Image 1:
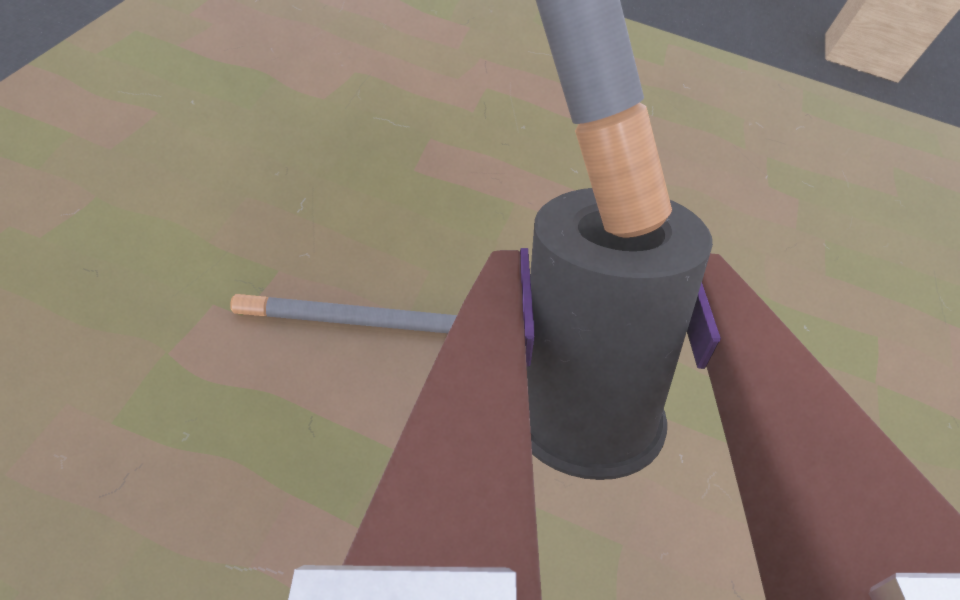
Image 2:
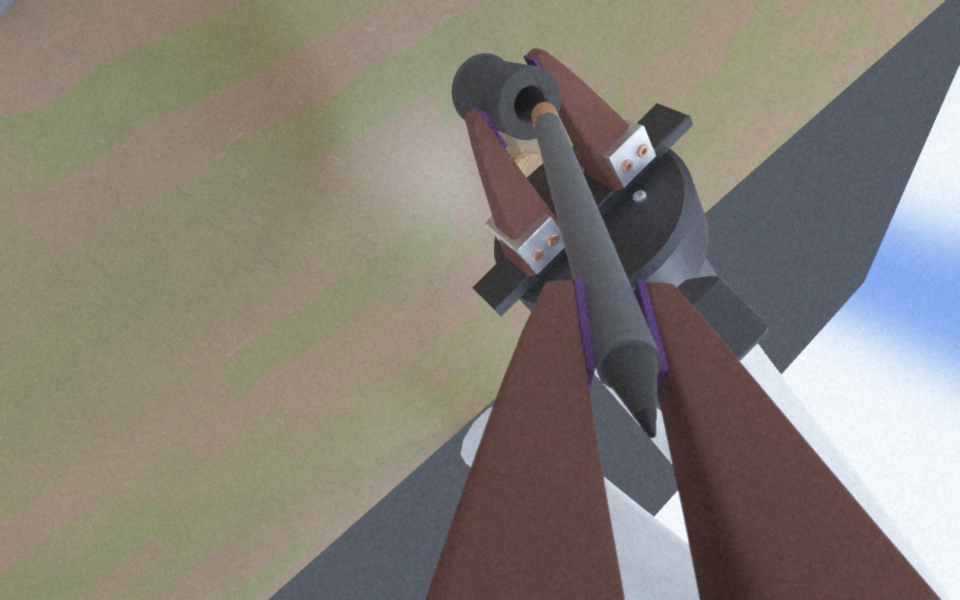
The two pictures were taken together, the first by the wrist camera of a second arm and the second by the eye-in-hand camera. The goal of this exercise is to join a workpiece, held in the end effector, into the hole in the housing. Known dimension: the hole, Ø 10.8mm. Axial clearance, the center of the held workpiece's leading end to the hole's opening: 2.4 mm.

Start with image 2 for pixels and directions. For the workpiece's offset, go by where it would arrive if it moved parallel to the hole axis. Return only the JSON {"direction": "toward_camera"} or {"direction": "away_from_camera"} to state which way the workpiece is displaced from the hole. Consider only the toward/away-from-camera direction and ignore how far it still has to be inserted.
{"direction": "away_from_camera"}
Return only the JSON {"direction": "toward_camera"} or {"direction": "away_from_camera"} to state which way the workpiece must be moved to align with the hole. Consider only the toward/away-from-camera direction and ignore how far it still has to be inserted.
{"direction": "toward_camera"}
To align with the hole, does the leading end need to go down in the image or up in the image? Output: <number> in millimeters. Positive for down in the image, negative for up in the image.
-2
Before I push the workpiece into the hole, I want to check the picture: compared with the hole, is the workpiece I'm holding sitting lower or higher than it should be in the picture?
lower
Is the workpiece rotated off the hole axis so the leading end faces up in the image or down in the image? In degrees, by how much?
up, 11°
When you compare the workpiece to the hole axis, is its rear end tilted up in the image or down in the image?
down
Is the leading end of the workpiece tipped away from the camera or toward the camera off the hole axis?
away
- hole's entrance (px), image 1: (622, 225)
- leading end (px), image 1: (639, 226)
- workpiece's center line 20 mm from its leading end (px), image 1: (591, 51)
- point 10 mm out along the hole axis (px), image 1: (636, 149)
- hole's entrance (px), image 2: (530, 104)
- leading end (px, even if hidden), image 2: (543, 114)
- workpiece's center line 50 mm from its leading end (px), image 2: (561, 165)
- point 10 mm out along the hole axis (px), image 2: (546, 109)
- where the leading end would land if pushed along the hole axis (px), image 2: (540, 113)
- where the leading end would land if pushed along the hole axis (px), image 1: (635, 243)
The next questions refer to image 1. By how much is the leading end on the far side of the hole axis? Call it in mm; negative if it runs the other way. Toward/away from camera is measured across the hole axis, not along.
-4
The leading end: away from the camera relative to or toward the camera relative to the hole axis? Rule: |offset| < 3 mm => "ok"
toward
